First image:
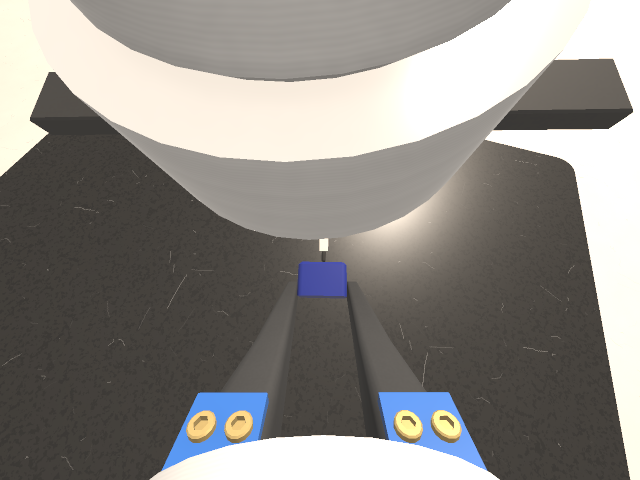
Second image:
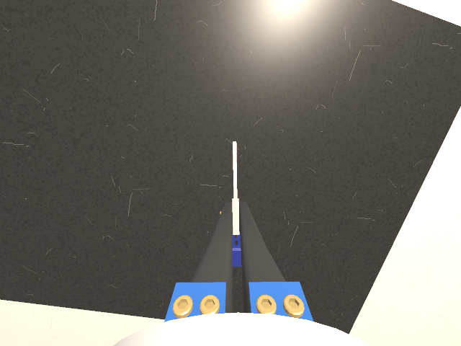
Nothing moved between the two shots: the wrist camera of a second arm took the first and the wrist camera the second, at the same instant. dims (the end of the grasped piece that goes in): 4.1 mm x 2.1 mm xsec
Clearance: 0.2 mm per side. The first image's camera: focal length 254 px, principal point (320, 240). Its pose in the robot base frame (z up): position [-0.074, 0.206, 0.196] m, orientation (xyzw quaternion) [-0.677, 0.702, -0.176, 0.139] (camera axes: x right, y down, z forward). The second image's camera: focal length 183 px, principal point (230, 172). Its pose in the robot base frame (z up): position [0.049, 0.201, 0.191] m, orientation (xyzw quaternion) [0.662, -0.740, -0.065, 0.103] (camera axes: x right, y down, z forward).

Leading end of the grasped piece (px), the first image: (323, 261)
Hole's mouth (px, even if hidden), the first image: (323, 263)
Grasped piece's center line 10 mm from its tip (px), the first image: (324, 242)
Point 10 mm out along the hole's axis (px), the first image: (323, 244)
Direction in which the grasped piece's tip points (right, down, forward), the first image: [-0.03, 0.96, -0.28]
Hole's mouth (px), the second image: (236, 242)
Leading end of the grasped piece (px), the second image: (236, 236)
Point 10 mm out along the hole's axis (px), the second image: (236, 231)
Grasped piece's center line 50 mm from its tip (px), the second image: (235, 172)
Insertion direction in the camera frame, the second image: [0.03, 0.92, 0.39]
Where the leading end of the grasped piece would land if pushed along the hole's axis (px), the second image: (236, 239)
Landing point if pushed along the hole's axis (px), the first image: (323, 265)
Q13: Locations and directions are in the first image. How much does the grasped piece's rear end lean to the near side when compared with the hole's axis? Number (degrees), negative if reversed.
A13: 0
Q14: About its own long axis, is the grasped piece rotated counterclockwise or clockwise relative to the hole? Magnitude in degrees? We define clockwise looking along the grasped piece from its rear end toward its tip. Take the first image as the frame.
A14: Hard to tell from this view: somewhere between 35 deg clockwise and 19 deg counterclockwise. I'd look again from closer, or from another side.
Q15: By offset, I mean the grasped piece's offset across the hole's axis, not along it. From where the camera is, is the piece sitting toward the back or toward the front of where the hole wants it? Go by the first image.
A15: back
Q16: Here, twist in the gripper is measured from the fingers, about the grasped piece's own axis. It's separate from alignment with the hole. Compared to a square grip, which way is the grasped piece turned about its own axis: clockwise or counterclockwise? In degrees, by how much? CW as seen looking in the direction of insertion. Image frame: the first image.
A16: Hard to tell from this view: somewhere between 35 deg clockwise and 19 deg counterclockwise. I'd look again from closer, or from another side.
